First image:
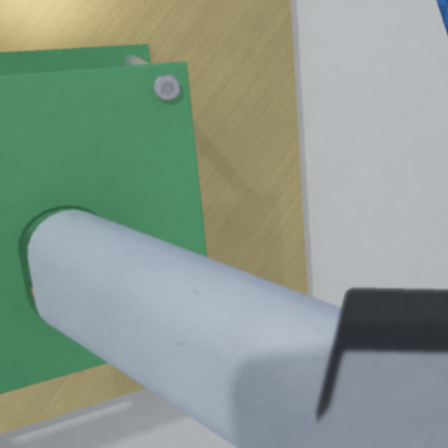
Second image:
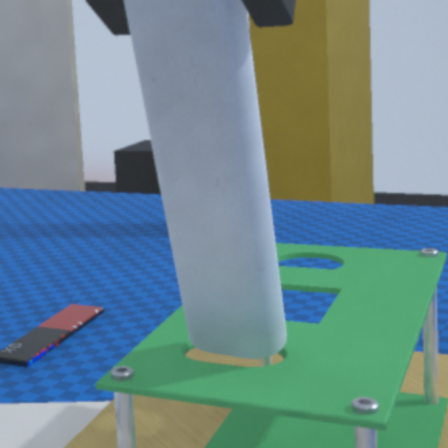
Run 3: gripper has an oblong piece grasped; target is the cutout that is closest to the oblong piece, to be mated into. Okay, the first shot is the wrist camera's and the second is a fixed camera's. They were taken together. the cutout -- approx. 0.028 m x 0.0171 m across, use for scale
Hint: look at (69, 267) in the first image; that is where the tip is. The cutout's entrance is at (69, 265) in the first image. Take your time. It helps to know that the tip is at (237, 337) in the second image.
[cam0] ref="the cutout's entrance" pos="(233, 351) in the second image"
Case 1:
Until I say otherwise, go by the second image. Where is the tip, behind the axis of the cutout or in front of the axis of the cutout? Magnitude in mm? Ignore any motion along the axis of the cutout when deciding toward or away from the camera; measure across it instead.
0.3 mm in front

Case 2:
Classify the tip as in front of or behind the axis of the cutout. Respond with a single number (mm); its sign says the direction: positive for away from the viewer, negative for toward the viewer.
-0.3

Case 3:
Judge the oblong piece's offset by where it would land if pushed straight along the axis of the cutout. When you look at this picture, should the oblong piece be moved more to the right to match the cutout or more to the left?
left

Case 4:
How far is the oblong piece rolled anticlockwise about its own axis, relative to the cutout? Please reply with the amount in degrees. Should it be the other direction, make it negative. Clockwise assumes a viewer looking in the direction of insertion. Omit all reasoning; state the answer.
-1

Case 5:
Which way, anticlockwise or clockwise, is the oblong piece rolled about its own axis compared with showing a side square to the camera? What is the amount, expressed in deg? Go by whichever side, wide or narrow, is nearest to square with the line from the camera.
23 degrees clockwise

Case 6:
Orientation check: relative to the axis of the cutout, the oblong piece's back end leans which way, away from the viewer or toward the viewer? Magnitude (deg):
21 degrees toward

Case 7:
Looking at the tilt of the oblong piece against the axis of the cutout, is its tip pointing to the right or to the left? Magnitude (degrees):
5 degrees right
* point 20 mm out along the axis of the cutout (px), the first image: (74, 302)
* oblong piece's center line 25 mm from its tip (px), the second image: (225, 267)
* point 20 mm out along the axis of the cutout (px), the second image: (230, 282)
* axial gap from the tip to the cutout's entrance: 4.2 mm
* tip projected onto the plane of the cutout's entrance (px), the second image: (237, 351)
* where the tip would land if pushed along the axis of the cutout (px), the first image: (68, 261)

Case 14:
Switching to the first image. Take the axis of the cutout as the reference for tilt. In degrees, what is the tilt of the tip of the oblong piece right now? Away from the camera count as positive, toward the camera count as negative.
+3°

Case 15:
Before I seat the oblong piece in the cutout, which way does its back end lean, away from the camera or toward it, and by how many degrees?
Toward the camera, by 3 degrees.
